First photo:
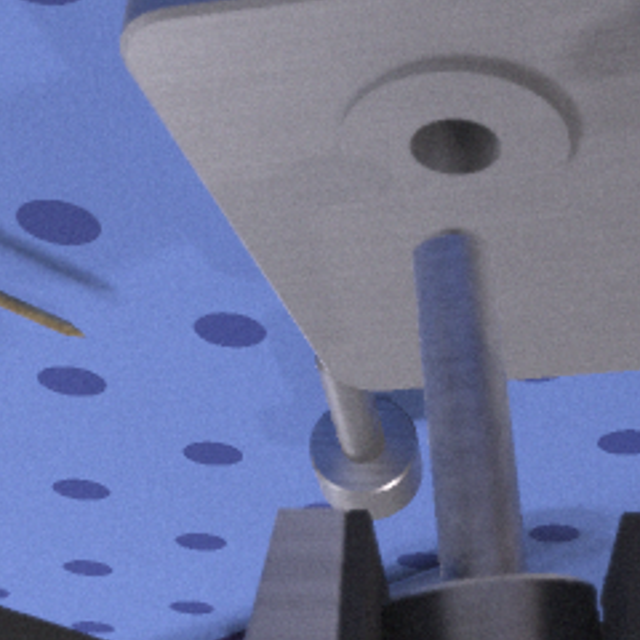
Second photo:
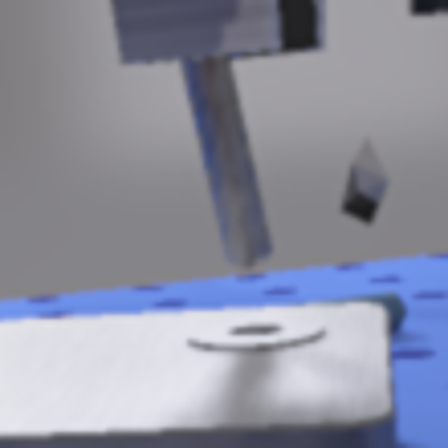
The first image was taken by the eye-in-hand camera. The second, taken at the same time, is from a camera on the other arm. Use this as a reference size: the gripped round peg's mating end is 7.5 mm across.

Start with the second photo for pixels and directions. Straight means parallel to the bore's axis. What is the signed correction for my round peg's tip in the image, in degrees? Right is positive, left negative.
-9°

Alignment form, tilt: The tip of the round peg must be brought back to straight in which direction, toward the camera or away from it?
The tip must be brought back 4° toward the camera.

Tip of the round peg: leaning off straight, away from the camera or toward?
Away
